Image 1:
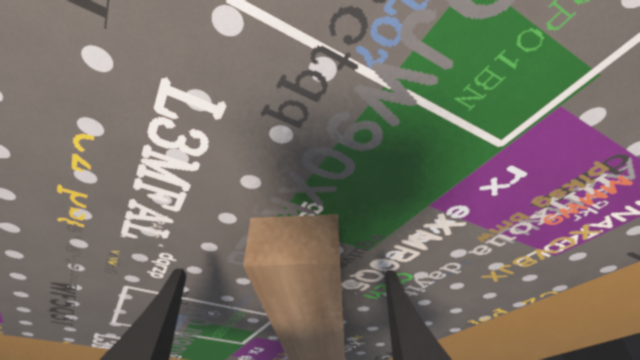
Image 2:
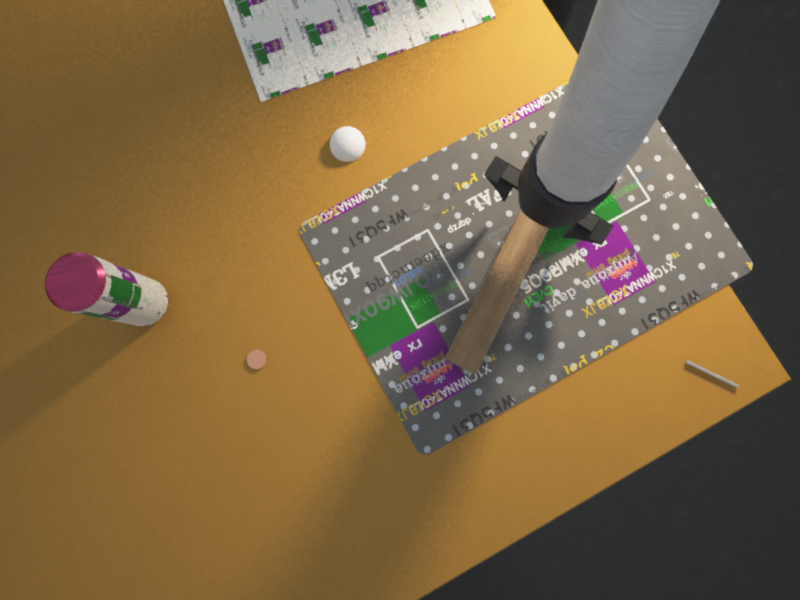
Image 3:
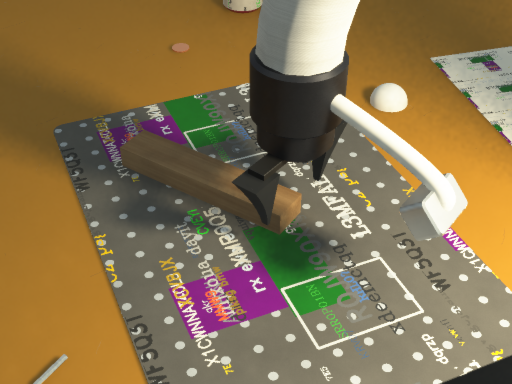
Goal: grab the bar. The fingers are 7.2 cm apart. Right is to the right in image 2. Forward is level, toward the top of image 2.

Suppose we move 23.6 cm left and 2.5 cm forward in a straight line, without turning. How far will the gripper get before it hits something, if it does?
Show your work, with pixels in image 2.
Path of the gripper's tip: (534, 217) to (316, 195)
Height above the table: 2.4 cm to 2.4 cm
Nothing is in the way.
Answer: All the way
